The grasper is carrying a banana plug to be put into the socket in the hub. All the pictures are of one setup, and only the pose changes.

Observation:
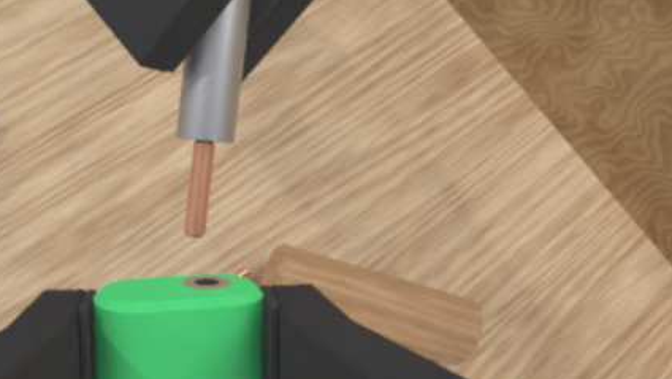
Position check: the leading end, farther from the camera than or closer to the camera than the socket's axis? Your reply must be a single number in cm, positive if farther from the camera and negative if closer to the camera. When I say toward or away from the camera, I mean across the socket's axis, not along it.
+0.20
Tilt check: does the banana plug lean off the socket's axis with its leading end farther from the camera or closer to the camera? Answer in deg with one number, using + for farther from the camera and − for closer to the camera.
-6.7
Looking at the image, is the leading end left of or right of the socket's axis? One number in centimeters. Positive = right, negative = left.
-0.23

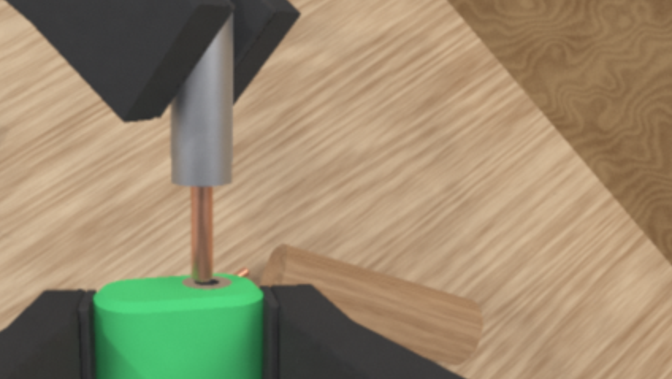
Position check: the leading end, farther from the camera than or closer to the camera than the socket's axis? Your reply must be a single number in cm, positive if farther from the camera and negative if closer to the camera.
-0.34
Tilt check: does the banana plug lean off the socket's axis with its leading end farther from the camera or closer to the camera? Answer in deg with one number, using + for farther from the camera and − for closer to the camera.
0.0
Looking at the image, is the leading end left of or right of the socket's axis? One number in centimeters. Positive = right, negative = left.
-0.09

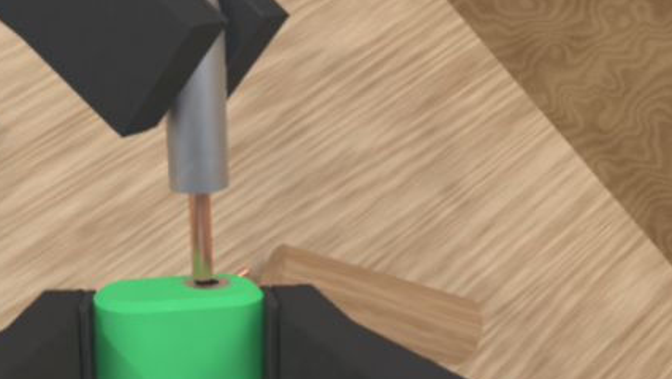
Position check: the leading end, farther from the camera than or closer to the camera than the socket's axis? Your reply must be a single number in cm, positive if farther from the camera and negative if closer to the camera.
+0.08
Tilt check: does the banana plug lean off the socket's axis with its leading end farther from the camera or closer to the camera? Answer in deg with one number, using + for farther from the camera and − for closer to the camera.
+5.0
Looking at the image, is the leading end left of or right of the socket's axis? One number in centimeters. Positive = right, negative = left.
-0.07

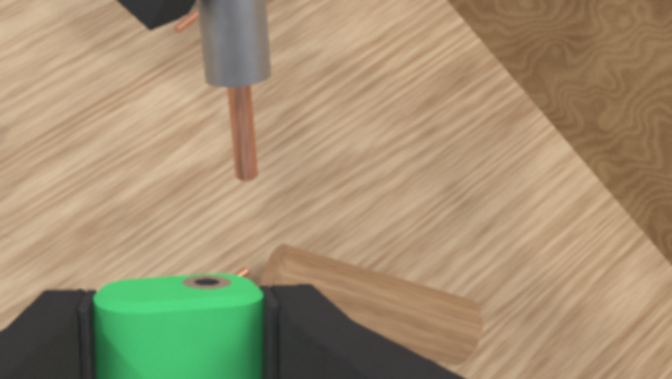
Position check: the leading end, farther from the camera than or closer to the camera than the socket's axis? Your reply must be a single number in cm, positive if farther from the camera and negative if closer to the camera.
-0.50
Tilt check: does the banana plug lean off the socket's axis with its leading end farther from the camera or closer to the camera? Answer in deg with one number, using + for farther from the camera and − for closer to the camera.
+14.0
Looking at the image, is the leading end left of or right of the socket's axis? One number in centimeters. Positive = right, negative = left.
+0.72

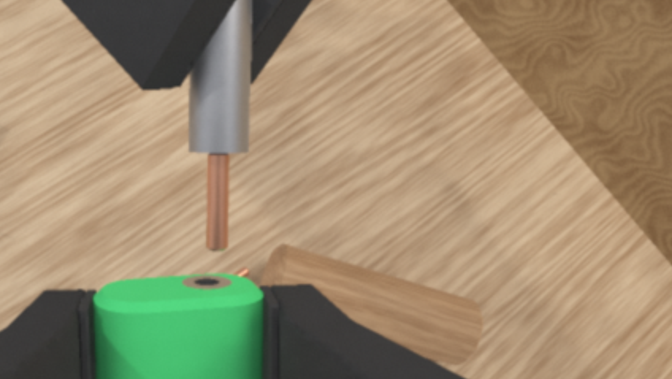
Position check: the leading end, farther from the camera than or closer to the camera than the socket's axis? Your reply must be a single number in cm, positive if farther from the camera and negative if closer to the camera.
-0.09
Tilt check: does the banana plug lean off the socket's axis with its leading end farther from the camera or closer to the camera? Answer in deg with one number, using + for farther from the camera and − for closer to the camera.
-3.5
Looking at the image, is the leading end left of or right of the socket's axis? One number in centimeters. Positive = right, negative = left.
+0.19

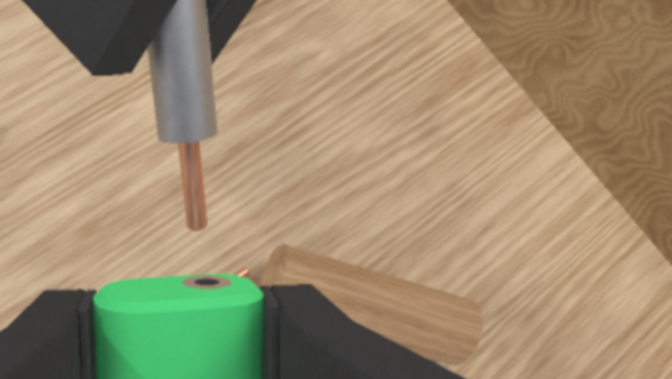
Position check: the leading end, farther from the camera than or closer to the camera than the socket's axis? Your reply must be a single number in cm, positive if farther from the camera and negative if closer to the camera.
+0.32
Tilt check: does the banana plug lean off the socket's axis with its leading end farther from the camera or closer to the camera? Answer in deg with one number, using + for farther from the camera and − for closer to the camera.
+8.0
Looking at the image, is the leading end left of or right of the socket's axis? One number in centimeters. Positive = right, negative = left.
-0.17
